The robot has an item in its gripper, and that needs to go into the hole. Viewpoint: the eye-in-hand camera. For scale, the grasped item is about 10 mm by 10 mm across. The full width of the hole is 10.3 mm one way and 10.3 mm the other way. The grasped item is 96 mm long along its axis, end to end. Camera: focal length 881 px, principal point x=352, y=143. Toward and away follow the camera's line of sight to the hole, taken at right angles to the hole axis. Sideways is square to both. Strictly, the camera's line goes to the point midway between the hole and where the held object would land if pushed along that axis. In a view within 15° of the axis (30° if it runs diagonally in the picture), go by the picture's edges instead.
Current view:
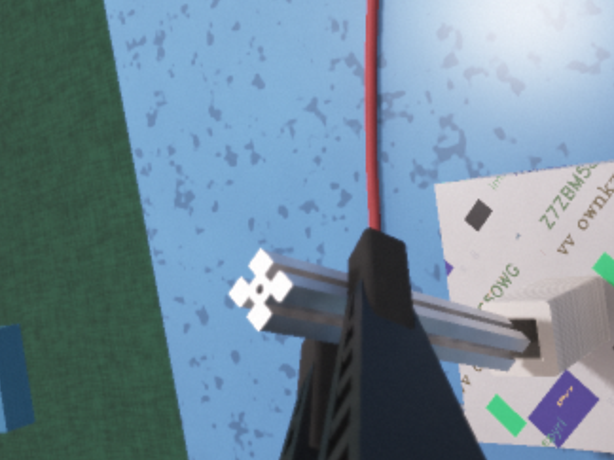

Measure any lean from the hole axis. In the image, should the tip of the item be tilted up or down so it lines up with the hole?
up

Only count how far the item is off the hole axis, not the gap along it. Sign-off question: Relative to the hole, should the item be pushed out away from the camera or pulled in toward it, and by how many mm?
In toward the camera, 1.3 mm
